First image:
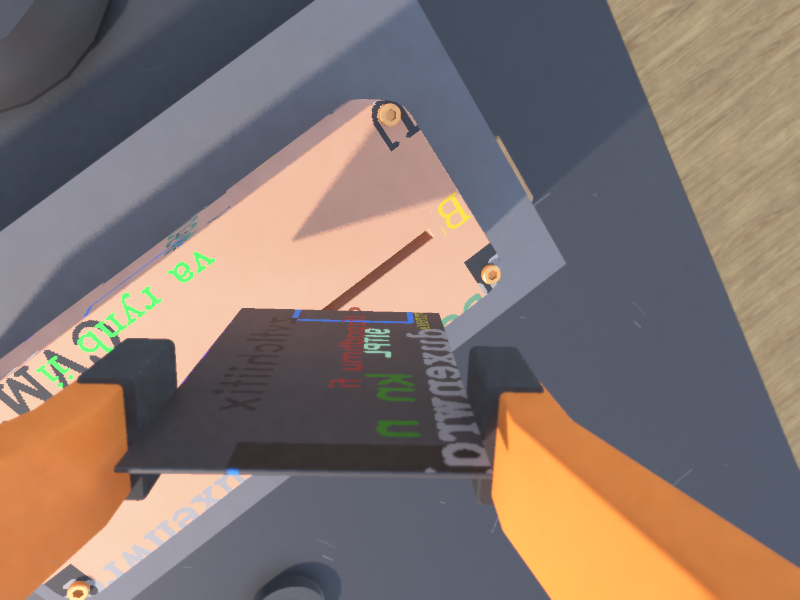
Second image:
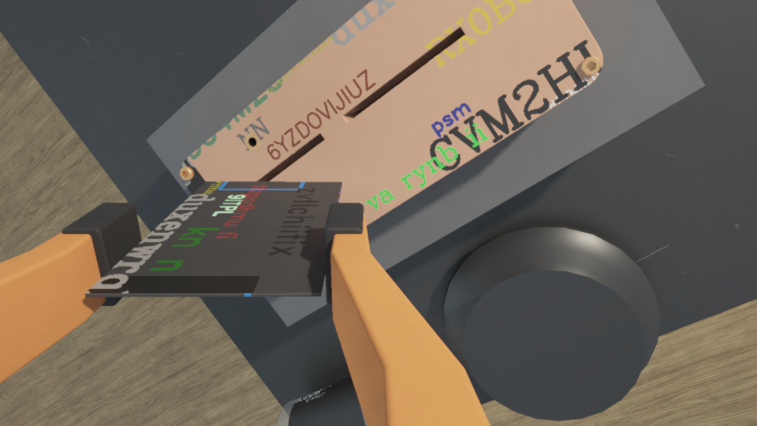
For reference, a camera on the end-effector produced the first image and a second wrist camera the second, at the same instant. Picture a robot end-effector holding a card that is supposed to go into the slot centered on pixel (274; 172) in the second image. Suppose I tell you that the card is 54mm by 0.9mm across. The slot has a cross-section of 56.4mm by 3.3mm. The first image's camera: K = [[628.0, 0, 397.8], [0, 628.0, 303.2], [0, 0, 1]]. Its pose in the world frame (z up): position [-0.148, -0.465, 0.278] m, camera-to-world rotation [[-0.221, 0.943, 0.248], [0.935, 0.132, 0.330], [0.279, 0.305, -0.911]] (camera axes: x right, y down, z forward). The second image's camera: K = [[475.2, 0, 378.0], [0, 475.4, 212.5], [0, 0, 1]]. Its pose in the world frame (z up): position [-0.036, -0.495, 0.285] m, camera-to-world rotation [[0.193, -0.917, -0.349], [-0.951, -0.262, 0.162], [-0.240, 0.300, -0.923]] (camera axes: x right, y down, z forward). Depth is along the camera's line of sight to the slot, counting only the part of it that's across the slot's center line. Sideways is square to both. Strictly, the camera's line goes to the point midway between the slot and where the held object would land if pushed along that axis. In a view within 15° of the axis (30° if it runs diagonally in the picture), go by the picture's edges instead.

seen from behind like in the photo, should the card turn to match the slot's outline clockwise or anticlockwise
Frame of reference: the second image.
anticlockwise
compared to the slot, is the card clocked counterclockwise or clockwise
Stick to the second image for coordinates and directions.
clockwise
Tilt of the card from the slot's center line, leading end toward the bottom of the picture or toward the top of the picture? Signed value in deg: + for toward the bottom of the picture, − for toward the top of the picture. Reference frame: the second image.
-10
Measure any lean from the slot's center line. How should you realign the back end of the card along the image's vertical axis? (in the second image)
Tilt it up
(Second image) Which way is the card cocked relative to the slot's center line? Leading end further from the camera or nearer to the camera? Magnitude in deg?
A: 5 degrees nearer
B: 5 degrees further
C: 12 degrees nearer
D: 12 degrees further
D
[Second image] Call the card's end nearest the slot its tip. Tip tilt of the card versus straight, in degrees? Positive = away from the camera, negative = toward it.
+12°
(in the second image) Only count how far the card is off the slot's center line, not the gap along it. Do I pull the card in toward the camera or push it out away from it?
Push it out away from the camera, 8.1 mm.
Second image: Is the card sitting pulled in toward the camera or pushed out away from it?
Pulled in toward the camera, 8.1 mm.
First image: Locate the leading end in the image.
[341, 311]
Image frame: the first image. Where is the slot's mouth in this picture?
[357, 288]
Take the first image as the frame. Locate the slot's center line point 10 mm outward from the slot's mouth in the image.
[365, 298]
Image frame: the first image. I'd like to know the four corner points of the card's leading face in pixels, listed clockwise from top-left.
[247, 307], [433, 312], [433, 315], [247, 311]
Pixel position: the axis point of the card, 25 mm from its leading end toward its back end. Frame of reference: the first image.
[334, 340]
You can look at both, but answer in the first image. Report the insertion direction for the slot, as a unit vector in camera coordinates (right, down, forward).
[-0.28, -0.31, 0.91]
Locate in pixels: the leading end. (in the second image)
[274, 182]
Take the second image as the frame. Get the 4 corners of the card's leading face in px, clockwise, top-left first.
[209, 181], [338, 181], [338, 183], [210, 183]
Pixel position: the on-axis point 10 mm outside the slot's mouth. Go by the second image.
[264, 177]
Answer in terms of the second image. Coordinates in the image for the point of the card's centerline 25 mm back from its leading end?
[260, 204]
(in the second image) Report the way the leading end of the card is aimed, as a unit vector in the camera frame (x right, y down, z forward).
[-0.01, -0.36, 0.93]
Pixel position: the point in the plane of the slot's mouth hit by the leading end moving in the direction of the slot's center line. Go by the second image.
[293, 172]
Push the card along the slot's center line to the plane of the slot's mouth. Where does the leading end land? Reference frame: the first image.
[329, 292]
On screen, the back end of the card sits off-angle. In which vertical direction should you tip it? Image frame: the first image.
Down
